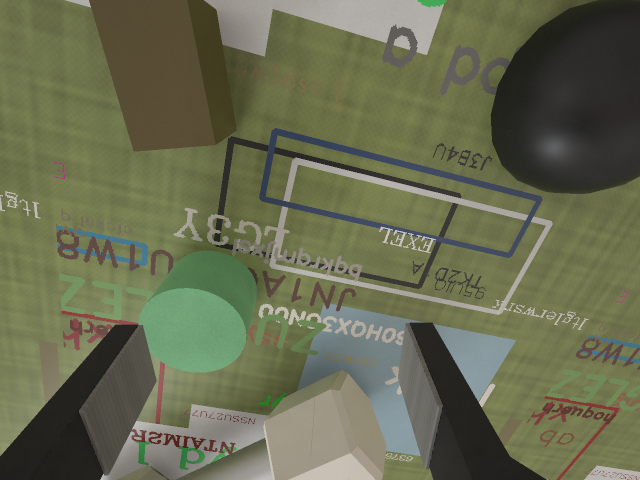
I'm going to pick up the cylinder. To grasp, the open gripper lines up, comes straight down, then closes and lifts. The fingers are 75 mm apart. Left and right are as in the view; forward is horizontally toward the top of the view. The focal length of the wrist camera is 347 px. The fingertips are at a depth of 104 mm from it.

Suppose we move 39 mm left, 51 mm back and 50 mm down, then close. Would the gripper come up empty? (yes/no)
yes

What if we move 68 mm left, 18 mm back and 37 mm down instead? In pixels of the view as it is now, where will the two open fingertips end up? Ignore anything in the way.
(30, 326) and (214, 324)

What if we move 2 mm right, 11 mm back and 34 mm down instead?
(197, 314) and (384, 312)

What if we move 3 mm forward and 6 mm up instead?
(138, 362) and (407, 359)

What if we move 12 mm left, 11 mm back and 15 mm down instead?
(141, 347) and (355, 345)
